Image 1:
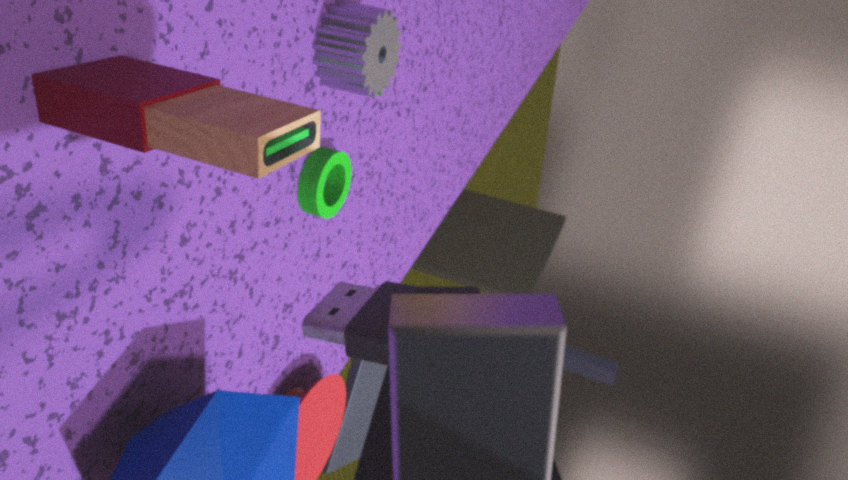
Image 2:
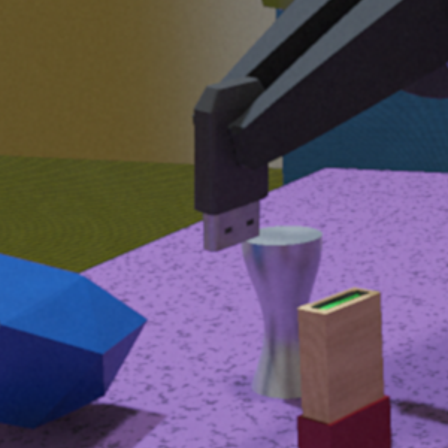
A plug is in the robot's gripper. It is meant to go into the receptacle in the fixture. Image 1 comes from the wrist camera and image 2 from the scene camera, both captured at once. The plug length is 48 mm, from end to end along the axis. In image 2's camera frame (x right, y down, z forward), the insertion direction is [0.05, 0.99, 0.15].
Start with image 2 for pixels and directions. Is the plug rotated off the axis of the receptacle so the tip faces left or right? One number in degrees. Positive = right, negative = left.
-3
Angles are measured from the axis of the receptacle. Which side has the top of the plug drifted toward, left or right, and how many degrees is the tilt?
Right, 3°
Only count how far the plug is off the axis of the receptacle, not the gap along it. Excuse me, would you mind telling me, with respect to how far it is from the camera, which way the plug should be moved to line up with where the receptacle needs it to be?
Nearer the camera
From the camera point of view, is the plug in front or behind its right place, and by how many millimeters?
Behind, 28.0 mm
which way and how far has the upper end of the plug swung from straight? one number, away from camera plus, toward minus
-7°
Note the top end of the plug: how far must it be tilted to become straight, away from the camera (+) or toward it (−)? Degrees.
7°
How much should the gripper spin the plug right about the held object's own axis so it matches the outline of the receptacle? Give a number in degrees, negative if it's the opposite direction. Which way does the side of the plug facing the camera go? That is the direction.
0
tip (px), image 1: (322, 308)
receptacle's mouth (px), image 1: (291, 142)
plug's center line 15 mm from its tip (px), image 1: (377, 318)
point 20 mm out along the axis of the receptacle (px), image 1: (368, 163)
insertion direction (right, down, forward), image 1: [-0.92, -0.27, 0.29]
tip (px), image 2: (232, 242)
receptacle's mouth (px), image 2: (340, 299)
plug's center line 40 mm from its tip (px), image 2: (232, 111)
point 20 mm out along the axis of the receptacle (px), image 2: (337, 228)
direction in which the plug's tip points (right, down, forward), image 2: [0.00, 0.96, 0.26]
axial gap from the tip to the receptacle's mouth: 10.8 mm
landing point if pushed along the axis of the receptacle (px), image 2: (233, 277)
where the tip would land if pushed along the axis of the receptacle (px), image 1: (286, 295)
